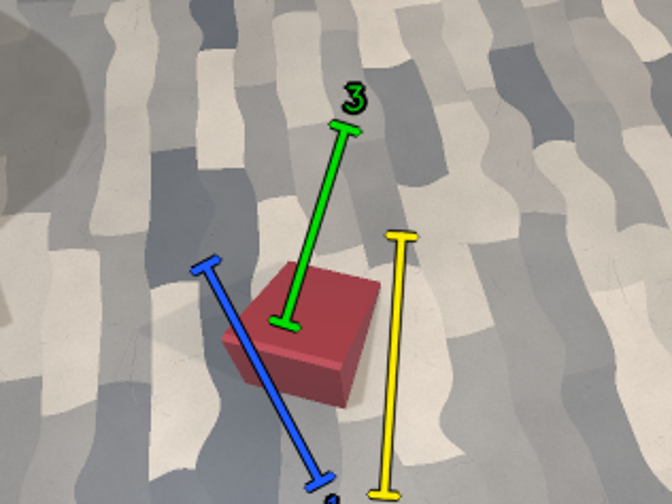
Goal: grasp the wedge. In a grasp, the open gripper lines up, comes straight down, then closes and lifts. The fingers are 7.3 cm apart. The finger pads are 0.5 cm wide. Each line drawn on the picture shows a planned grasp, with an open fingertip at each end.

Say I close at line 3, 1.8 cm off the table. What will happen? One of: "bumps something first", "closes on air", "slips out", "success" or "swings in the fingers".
bumps something first
